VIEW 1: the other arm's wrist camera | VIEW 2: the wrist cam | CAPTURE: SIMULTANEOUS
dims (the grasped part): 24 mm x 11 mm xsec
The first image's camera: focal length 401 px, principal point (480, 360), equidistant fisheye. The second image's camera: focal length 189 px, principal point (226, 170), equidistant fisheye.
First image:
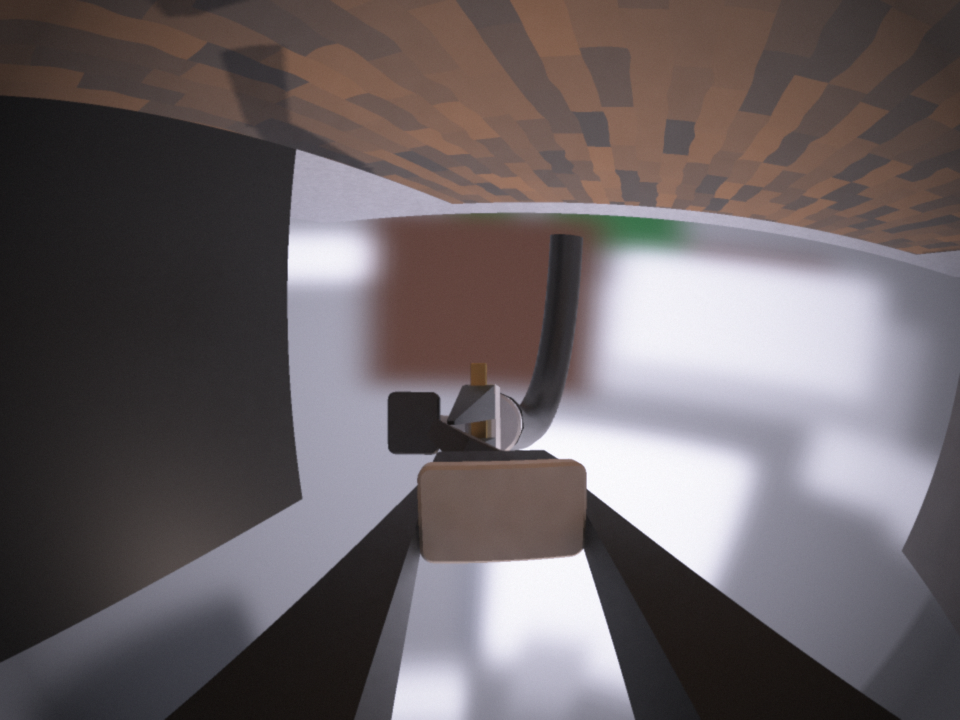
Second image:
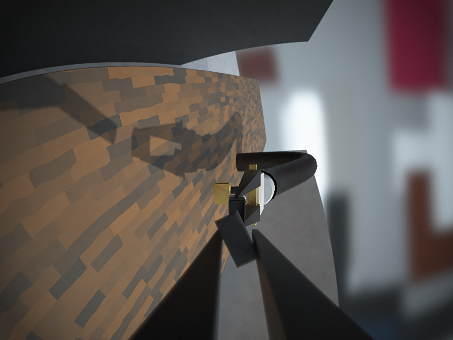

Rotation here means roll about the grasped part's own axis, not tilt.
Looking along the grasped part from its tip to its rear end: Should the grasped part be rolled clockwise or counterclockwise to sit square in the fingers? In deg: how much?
counterclockwise, 26°
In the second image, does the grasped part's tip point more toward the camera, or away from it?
away
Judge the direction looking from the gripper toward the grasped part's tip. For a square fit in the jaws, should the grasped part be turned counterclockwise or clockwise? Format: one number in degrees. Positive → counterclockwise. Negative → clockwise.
-26
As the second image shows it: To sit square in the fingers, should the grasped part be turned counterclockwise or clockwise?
clockwise
